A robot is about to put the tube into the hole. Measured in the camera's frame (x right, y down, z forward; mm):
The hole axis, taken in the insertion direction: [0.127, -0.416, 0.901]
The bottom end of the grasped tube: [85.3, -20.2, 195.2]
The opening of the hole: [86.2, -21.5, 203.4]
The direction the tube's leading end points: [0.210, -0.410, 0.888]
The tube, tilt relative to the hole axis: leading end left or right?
right
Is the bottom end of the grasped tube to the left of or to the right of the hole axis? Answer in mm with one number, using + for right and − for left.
0
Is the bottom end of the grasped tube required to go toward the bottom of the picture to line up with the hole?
yes
